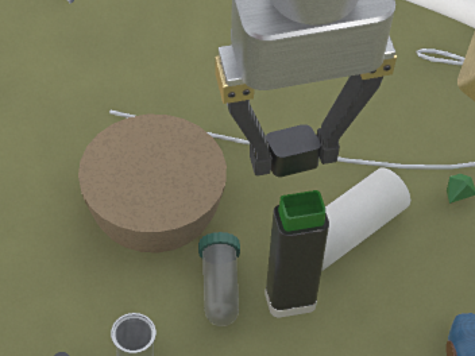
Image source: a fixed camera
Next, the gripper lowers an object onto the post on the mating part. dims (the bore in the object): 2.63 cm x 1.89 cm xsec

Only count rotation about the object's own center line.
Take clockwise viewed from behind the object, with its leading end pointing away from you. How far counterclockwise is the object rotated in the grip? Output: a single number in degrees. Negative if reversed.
8

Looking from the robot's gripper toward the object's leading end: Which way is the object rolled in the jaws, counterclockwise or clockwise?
Counterclockwise
